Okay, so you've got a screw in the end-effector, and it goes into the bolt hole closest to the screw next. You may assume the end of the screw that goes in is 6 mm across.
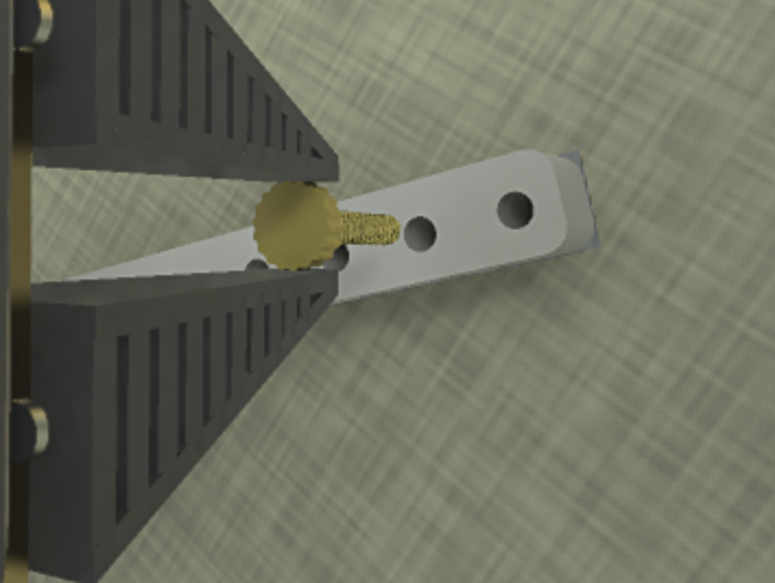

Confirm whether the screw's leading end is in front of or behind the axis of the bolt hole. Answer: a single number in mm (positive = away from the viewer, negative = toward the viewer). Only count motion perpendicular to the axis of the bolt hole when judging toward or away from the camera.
0
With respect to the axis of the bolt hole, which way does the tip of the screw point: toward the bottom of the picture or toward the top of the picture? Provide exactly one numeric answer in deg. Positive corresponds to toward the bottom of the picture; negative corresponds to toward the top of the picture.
1.3
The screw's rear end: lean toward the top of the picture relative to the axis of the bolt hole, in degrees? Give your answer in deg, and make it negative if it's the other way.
1.3
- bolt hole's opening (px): (419, 234)
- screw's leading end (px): (387, 229)
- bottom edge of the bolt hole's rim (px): (420, 252)
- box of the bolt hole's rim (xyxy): [403, 216, 436, 252]
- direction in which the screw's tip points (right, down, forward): [0.49, 0.04, 0.87]
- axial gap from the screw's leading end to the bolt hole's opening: 16 mm
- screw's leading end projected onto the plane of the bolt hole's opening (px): (420, 229)
